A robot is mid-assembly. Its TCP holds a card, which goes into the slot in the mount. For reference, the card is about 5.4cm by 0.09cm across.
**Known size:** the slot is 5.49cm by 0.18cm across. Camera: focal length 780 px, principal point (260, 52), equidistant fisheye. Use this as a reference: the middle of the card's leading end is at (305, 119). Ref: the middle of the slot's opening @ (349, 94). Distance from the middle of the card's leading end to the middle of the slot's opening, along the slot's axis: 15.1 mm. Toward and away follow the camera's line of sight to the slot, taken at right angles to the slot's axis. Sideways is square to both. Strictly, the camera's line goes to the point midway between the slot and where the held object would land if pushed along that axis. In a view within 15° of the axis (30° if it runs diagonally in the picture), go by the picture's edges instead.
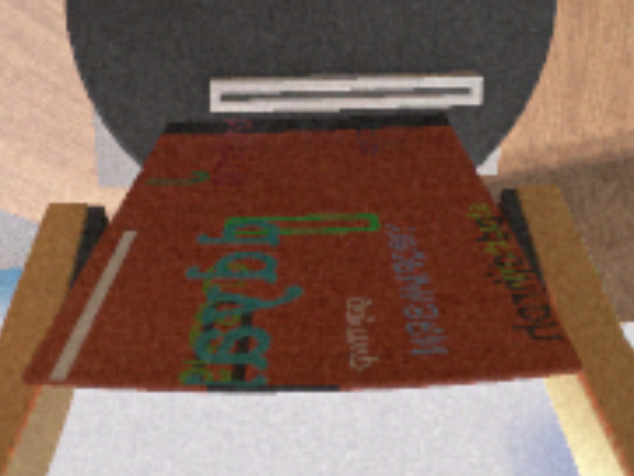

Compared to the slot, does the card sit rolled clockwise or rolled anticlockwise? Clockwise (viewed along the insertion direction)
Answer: Anticlockwise

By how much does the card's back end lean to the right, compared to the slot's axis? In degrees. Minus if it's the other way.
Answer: -6

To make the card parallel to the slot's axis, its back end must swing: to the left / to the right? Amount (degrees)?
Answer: Right, 6°

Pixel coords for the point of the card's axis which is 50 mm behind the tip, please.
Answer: (303, 228)

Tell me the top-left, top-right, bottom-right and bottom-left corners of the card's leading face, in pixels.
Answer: (175, 121), (436, 112), (436, 116), (175, 125)

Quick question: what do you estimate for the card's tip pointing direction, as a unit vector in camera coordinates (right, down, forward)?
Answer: [0.06, -0.21, 0.98]

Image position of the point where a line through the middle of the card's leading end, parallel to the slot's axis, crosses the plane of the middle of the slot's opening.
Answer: (298, 100)

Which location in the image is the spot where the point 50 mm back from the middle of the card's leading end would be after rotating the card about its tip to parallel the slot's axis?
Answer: (341, 223)

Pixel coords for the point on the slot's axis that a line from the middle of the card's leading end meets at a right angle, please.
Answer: (361, 113)
